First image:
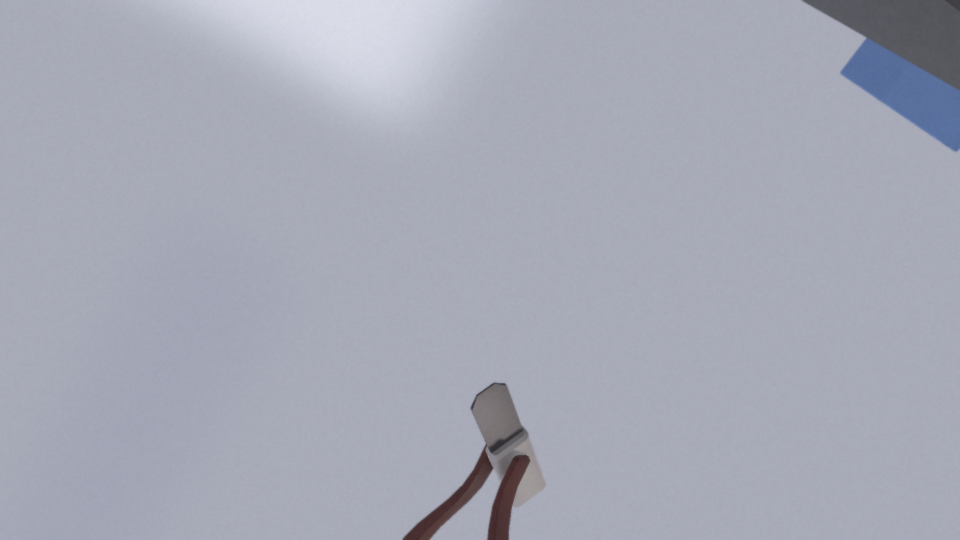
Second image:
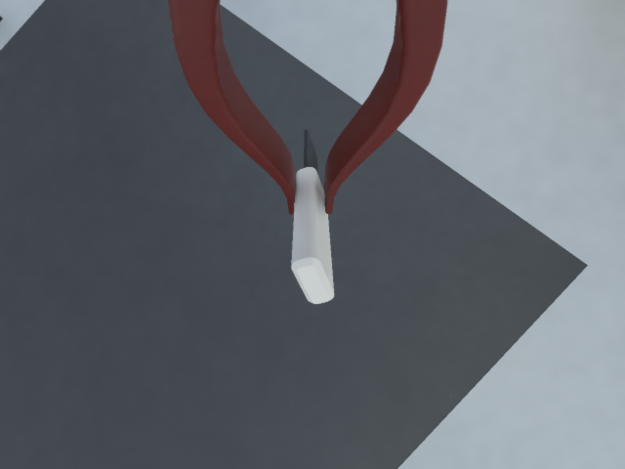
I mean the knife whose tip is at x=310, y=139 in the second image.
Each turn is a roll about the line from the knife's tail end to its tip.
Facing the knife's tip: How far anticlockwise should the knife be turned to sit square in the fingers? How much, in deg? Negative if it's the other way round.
18
